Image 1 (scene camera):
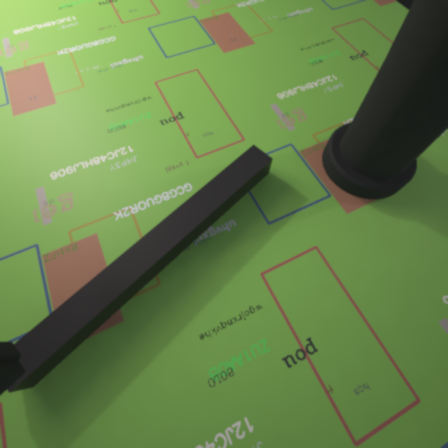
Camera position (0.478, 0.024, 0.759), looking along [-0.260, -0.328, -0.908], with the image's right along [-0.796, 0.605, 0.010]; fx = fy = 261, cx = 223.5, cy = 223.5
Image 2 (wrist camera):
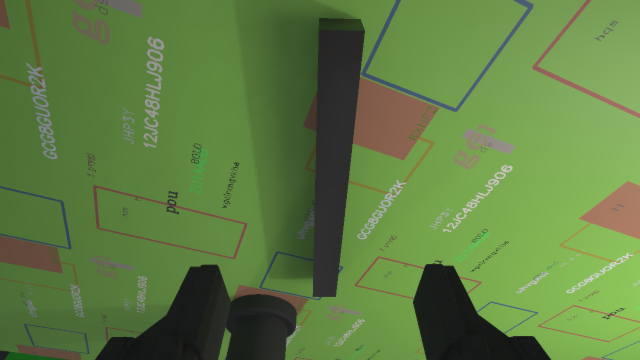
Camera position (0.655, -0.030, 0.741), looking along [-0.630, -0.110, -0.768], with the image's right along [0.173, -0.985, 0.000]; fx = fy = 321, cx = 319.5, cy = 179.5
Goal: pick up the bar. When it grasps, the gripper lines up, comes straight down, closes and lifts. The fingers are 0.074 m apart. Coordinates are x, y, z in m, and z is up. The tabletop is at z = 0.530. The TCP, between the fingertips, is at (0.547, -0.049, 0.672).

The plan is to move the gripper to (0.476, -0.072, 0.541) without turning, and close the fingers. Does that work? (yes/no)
yes

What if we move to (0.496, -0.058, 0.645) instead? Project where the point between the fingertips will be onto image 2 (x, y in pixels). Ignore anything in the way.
(320, 293)

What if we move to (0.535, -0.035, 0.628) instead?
(288, 218)

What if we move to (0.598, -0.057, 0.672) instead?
(379, 188)
